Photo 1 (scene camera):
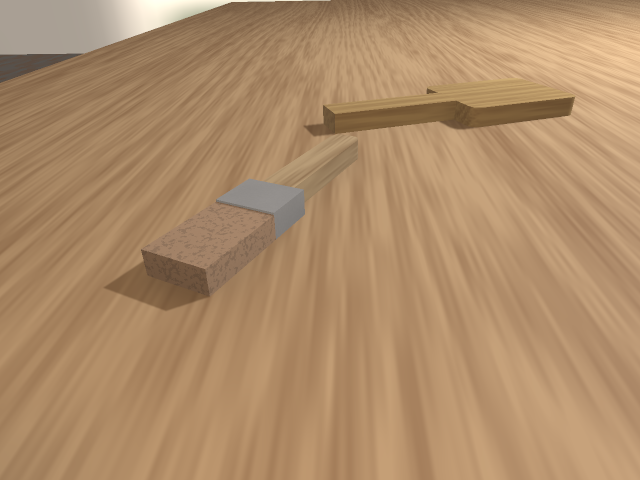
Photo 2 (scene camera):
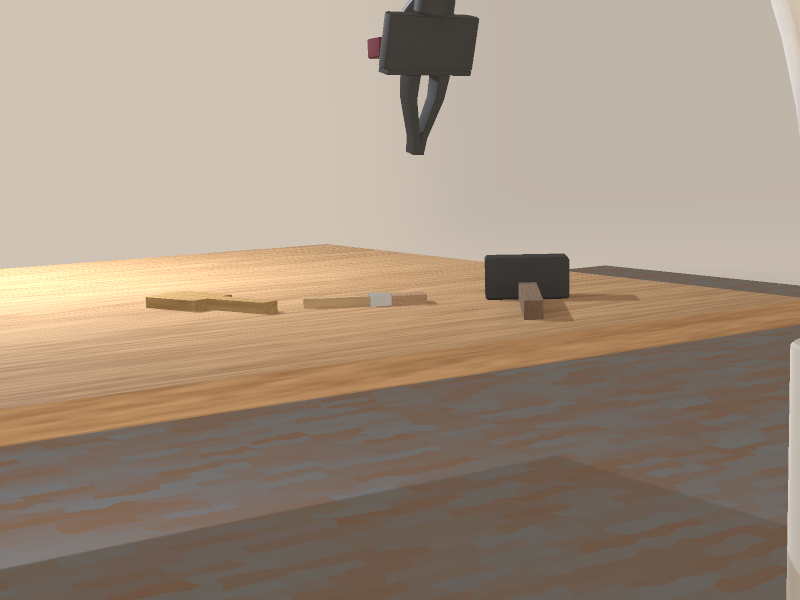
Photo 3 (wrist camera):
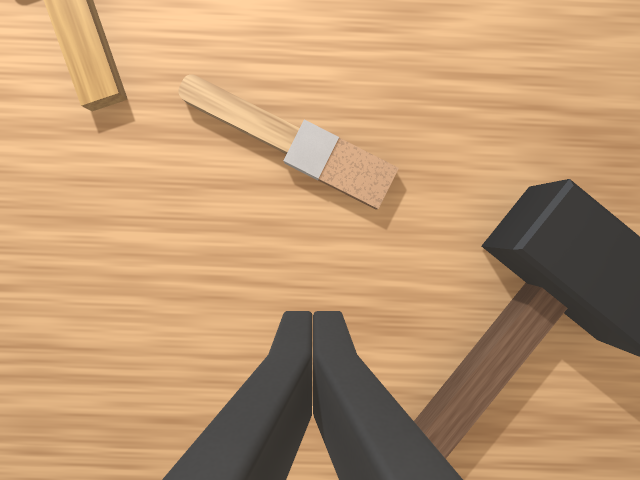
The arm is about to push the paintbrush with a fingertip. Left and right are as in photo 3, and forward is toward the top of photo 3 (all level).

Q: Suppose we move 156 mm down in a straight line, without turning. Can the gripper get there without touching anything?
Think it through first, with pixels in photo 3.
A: Path of the gripper's tip: (312, 341) to (312, 275)
Height above the table: 188 mm to 32 mm
Nothing is in the way.
Answer: Yes
